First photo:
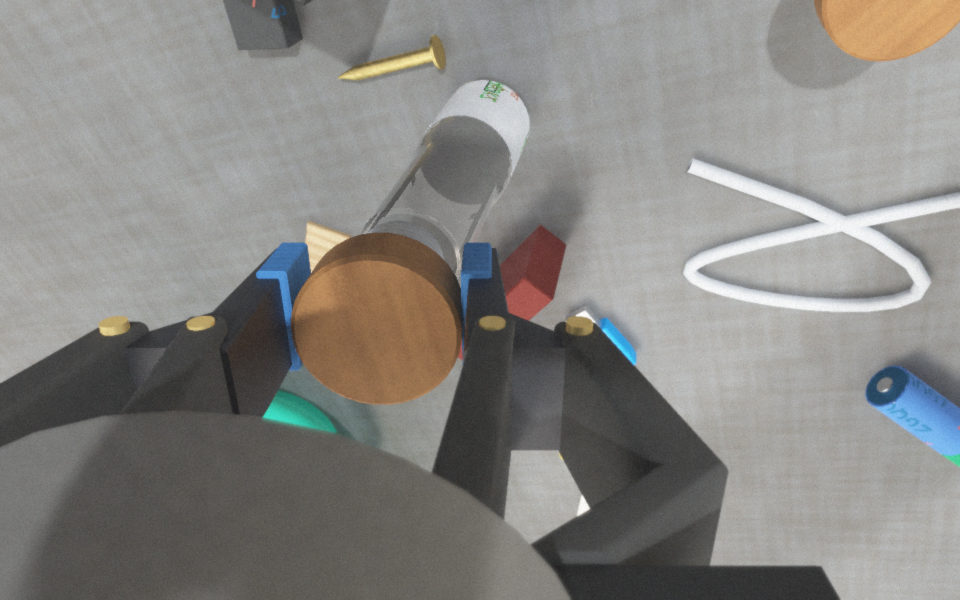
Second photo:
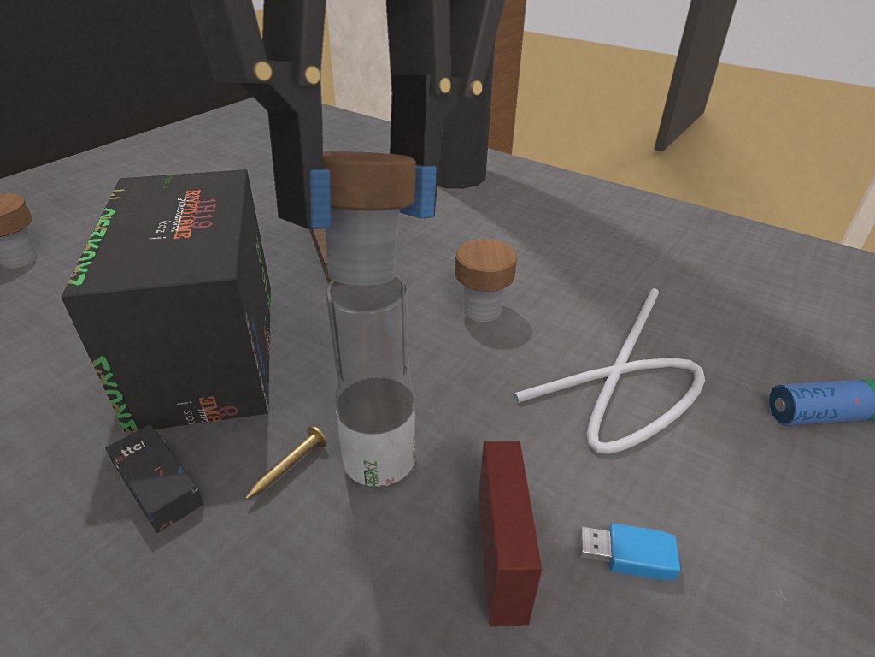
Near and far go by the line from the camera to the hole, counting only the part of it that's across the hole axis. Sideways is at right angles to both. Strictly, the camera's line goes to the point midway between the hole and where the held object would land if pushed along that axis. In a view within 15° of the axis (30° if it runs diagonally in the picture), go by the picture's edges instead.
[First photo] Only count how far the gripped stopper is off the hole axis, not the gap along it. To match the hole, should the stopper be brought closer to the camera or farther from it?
Farther
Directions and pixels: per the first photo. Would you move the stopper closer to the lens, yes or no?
No
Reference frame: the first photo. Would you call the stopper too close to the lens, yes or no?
Yes
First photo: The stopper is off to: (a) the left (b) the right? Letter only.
a
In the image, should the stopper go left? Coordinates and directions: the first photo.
No
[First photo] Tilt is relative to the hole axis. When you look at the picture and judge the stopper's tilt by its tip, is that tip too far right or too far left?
The tip is too far left.
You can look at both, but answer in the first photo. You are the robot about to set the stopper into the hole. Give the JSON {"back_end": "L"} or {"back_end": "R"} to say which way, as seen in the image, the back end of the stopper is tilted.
{"back_end": "R"}
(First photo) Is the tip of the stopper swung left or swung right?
It's swung left.
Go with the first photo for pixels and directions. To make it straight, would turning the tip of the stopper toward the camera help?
Yes
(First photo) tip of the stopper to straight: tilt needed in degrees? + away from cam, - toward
-17°
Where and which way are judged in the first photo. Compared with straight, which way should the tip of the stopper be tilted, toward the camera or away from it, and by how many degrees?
Toward the camera, 17°
